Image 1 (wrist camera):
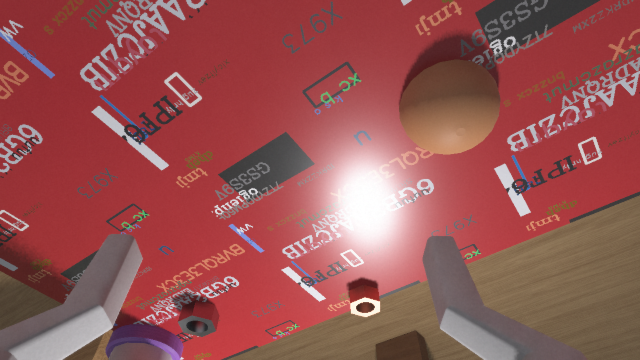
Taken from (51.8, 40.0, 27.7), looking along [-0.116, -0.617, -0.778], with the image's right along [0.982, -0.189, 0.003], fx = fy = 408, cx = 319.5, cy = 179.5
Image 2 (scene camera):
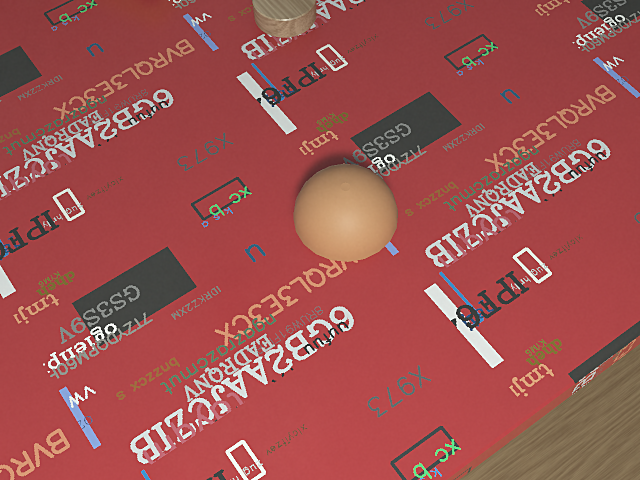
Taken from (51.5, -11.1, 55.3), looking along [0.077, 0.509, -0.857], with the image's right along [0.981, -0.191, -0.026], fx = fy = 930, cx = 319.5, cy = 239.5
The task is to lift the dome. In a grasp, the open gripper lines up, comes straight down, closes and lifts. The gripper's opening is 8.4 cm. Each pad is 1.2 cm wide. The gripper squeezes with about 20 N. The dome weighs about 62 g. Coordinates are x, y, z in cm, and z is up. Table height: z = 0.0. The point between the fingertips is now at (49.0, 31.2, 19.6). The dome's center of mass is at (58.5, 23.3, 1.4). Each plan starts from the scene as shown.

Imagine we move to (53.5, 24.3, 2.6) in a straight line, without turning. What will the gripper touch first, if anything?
The dome

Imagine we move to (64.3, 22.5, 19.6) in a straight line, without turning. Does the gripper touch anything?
No
